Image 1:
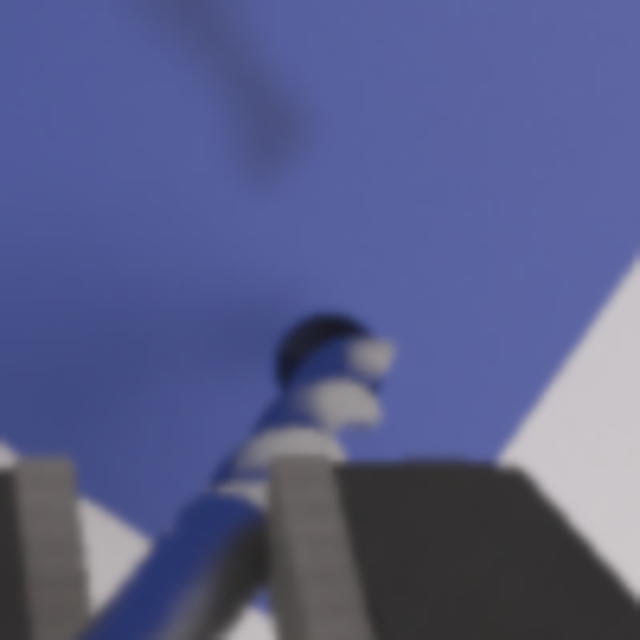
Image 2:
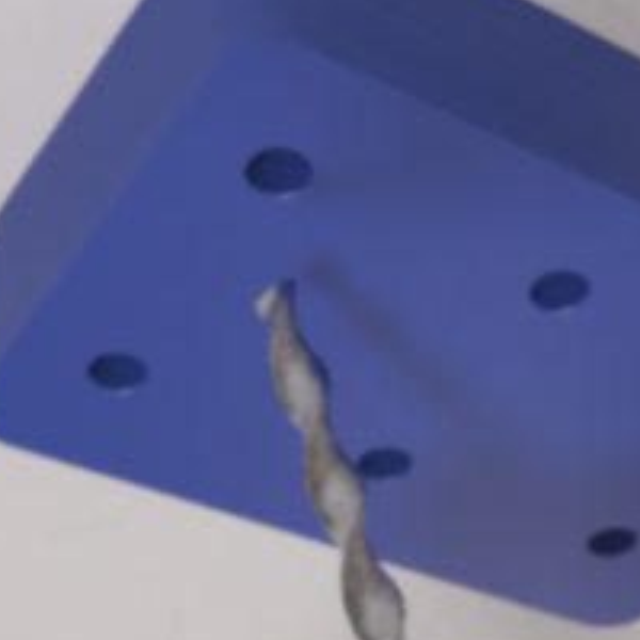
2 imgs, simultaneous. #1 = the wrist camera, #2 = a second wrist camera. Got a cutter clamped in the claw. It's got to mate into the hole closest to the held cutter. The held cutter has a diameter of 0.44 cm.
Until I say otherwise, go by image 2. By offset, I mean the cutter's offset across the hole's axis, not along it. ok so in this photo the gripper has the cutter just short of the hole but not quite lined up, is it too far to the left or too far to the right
too far to the left

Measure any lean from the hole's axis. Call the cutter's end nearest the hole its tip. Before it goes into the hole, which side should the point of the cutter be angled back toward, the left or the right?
It should be angled back toward the right.

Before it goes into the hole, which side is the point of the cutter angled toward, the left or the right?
It's angled toward the left.

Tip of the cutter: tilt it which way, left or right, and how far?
11° to the right

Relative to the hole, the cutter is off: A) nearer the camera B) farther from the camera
B
